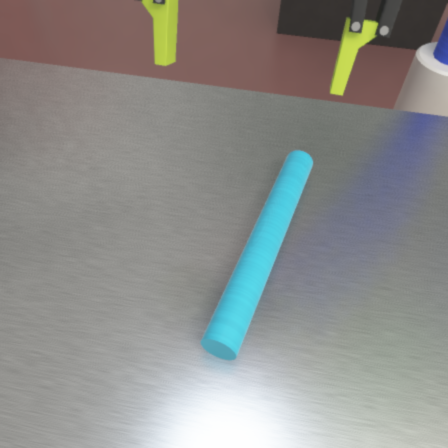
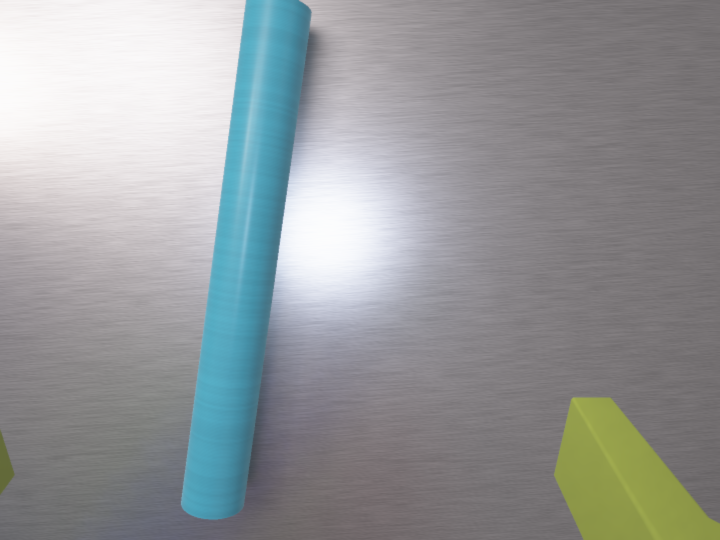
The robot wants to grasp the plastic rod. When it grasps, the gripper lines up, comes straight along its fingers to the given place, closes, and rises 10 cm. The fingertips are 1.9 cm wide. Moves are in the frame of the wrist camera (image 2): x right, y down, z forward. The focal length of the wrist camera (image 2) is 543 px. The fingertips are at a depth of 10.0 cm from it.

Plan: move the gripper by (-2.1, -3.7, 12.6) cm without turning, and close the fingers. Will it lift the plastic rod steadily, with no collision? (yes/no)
yes

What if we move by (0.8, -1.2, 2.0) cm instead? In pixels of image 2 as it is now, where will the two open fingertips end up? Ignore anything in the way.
(98, 353) and (561, 356)

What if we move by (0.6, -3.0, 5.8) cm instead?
(155, 270) and (508, 274)

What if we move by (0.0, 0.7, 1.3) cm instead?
(43, 453) and (539, 454)
